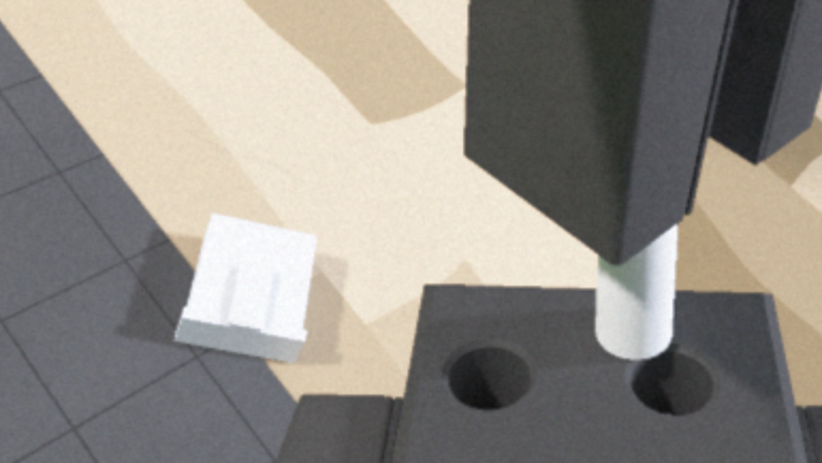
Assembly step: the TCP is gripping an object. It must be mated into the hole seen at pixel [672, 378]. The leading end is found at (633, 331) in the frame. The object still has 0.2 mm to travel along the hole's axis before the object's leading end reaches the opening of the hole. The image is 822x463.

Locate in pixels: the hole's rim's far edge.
(673, 347)

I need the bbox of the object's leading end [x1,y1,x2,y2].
[596, 304, 670, 359]

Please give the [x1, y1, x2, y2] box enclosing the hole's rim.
[631, 347, 713, 410]

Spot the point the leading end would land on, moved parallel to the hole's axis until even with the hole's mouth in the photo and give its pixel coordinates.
(633, 332)

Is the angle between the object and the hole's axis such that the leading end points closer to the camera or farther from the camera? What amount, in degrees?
0°

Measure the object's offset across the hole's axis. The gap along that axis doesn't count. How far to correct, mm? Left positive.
-4.3 mm

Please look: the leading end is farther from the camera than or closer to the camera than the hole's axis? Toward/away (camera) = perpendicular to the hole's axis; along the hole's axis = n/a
farther

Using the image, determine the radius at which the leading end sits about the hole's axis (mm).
7.1
